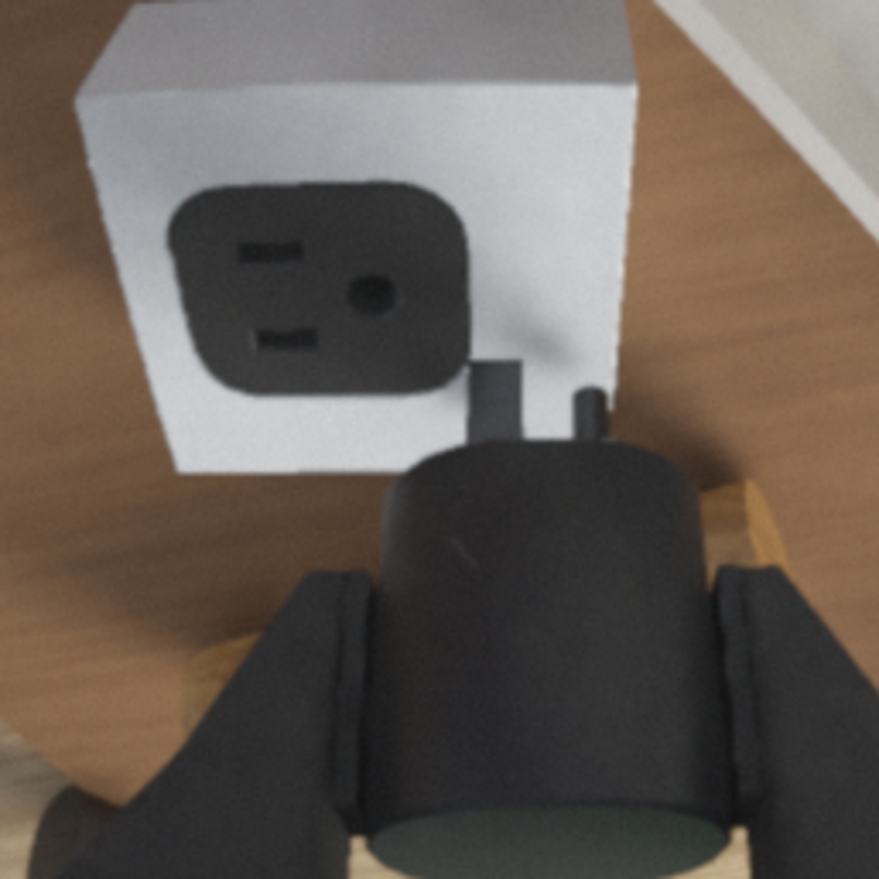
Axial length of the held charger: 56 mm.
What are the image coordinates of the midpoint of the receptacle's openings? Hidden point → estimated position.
(321, 298)
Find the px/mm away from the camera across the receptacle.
6.8
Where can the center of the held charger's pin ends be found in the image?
(541, 395)
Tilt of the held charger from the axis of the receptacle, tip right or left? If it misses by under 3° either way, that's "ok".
ok
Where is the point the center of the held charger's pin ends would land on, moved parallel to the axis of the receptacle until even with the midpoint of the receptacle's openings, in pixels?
(540, 379)
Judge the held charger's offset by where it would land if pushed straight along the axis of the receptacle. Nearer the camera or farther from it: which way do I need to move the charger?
Nearer the camera.
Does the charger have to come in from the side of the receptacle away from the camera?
Yes
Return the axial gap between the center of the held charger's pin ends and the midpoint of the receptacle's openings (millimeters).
2.7
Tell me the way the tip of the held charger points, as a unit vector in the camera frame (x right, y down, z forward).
[-0.04, -0.82, 0.56]
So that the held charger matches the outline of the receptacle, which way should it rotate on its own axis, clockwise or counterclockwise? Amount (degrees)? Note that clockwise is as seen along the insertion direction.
1° clockwise
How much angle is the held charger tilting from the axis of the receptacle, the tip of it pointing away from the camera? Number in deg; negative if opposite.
-7
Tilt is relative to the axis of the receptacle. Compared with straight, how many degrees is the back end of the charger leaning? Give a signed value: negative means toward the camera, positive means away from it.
+7°
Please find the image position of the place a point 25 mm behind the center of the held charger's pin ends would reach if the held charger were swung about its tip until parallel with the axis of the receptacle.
(543, 561)
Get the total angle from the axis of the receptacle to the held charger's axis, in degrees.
7
